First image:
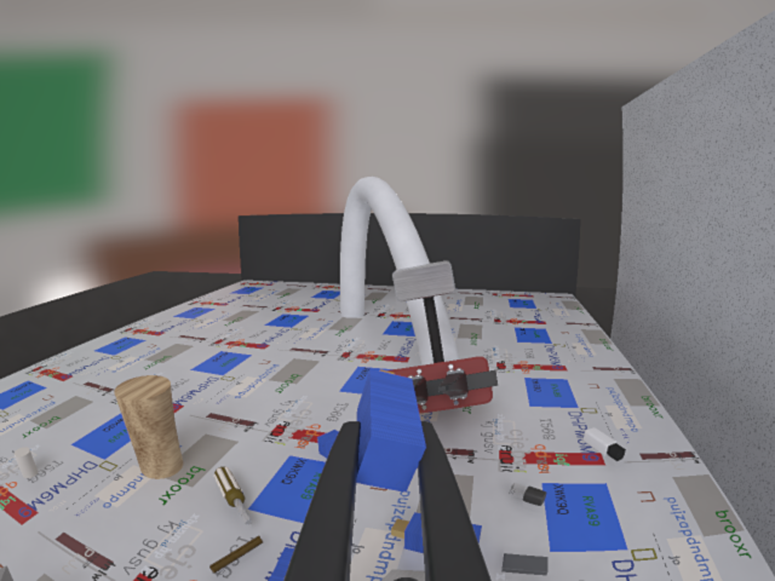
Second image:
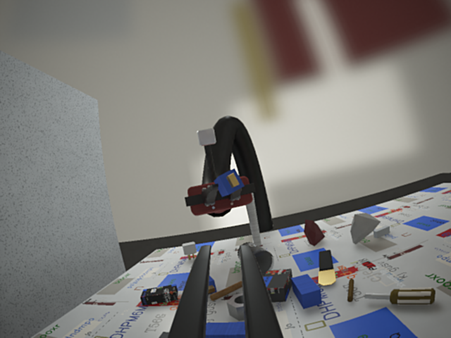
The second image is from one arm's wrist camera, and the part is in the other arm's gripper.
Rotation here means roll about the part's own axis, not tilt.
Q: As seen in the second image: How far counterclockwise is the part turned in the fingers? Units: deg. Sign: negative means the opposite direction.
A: +17

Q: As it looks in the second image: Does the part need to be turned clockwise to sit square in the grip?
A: Yes
